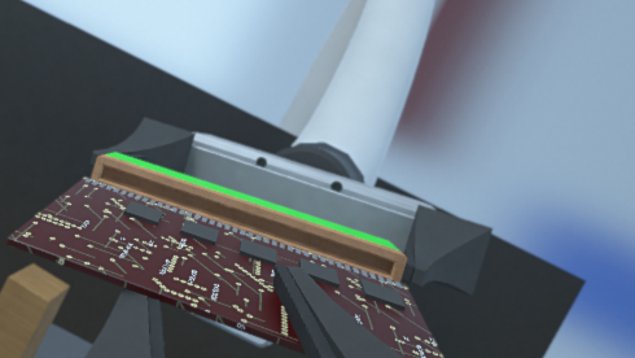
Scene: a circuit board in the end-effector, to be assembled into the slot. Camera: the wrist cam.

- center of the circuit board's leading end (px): (235, 230)
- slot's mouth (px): (239, 218)
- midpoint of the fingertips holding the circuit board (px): (214, 272)
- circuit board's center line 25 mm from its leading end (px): (228, 264)
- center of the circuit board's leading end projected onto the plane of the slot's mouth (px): (237, 218)

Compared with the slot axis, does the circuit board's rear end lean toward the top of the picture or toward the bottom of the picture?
down

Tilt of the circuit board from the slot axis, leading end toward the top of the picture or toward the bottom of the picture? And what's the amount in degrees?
8.0° up

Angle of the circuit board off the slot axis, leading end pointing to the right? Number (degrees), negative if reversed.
1.5

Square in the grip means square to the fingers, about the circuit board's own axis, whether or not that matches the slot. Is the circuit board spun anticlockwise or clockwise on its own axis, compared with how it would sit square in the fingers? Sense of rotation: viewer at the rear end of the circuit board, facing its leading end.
clockwise
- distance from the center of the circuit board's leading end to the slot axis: 0.4 mm
